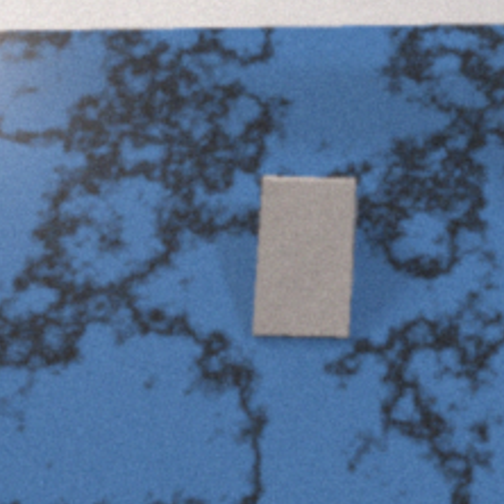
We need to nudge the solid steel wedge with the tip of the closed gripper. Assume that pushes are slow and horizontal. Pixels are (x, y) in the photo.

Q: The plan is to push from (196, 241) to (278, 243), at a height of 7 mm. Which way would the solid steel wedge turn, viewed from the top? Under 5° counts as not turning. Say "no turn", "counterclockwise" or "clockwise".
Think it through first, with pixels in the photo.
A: In the photo, it goes mostly right.
The center of mass is at (307, 242).
The push's line passes through the center of mass.
Pushing right, through the center of mass, slides it with almost no turn.
Answer: no turn
